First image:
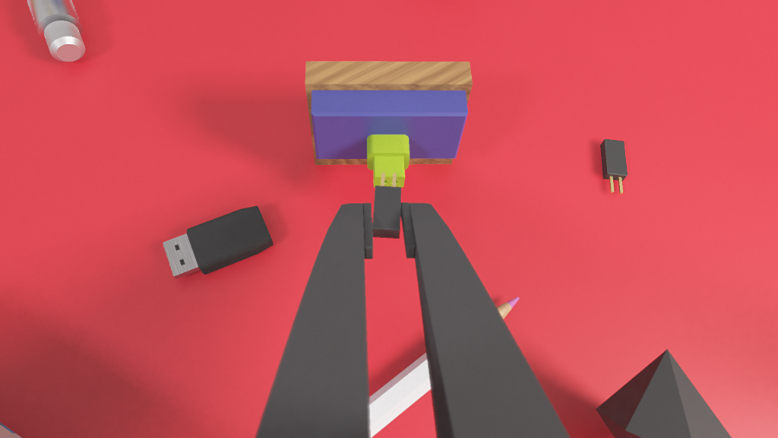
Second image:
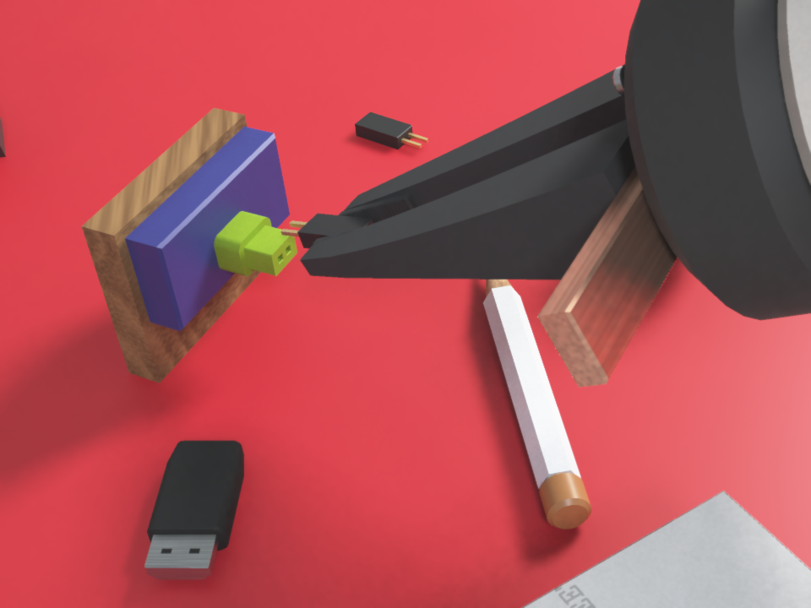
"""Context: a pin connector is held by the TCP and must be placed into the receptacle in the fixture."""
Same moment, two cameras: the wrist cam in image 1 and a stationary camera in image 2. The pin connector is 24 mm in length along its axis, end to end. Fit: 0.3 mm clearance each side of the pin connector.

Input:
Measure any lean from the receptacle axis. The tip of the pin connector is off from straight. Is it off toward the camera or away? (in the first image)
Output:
away
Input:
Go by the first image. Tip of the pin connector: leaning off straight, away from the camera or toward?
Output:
Away
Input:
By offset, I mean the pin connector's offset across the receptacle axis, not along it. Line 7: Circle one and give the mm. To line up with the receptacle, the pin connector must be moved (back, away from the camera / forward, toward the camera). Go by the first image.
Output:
Back, away from the camera, 9 mm
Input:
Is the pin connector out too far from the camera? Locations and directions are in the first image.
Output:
No
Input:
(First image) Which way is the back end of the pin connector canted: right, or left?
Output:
It's canted left.
